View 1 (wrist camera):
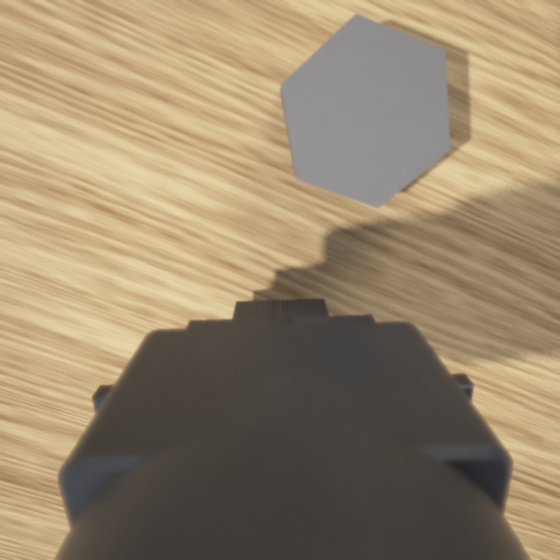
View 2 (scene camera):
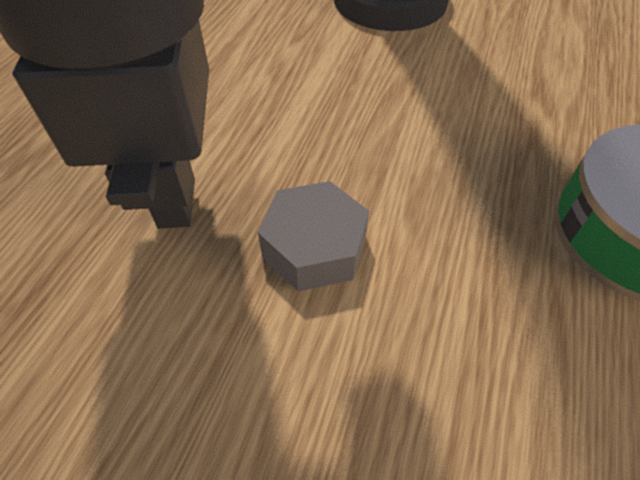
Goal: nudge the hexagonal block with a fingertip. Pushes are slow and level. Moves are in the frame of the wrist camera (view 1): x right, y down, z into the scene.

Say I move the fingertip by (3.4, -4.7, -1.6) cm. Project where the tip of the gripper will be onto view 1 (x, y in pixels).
(382, 184)

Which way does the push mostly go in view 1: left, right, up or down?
up

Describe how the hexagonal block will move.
It slides, and turns counterclockwise by about 20° (seen from above).

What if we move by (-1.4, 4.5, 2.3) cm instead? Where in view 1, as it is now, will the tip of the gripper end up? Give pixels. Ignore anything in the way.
(247, 418)

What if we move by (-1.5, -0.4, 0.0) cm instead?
(239, 309)

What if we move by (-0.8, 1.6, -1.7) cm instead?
(256, 371)
